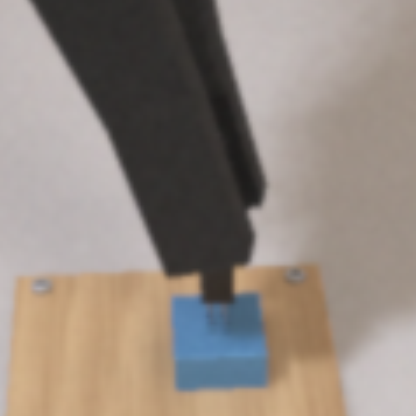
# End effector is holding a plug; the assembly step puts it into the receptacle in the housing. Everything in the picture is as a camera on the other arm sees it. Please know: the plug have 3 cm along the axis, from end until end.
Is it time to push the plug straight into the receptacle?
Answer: Yes. It's lined up and straight, so guide it straight in.

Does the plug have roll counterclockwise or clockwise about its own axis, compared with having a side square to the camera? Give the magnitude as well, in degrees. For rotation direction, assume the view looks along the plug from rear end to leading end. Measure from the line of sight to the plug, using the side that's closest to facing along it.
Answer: Can't tell exactly from this view: probably between 10.0° clockwise and 33.0° counterclockwise. I'd look again from closer, or from another side.

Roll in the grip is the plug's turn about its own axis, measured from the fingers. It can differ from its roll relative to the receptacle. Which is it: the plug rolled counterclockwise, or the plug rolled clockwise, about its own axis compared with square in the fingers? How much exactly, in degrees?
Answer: Can't tell exactly from this view: probably between 11.0° clockwise and 32.0° counterclockwise. I'd look again from closer, or from another side.
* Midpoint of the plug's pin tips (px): (217,317)
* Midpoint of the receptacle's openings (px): (217,323)
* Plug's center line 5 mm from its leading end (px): (217,294)
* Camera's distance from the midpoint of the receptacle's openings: 28.2 cm
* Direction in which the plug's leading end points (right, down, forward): [-0.02, 0.73, 0.68]
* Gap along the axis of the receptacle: 1.4 mm
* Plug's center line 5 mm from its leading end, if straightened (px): (217,294)
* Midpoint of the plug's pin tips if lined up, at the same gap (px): (217,317)
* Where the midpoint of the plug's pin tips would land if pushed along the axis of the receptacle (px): (217,323)
